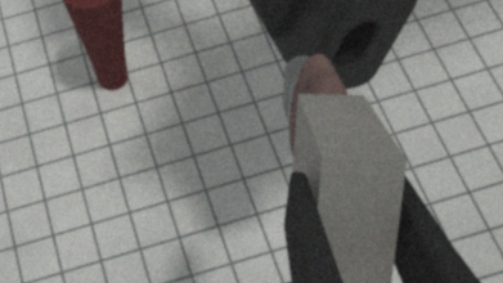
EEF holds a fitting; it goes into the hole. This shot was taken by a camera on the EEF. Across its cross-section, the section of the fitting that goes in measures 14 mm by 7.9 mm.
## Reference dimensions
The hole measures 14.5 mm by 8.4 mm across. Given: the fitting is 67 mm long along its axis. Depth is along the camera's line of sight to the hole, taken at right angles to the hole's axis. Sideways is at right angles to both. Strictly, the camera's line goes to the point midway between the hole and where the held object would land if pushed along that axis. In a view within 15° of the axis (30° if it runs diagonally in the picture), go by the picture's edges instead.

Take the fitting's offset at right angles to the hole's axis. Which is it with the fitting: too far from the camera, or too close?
Too close to the camera, 12.2 mm.
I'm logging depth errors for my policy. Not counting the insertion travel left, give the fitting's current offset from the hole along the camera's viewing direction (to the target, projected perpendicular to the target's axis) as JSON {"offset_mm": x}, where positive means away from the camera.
{"offset_mm": -12.2}
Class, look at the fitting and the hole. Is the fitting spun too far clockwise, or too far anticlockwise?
anticlockwise
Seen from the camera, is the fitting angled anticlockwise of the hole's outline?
Yes
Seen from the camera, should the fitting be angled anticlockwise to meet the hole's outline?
No
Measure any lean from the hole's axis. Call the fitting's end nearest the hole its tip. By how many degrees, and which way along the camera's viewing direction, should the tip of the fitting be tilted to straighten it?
42° toward the camera
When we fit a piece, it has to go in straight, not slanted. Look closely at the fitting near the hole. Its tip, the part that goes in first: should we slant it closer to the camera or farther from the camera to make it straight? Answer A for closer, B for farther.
A
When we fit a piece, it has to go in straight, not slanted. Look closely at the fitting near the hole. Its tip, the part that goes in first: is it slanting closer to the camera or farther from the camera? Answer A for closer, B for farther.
B
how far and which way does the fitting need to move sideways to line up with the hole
14.8 mm right
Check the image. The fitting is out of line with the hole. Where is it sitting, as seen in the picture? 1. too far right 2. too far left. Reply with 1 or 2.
2
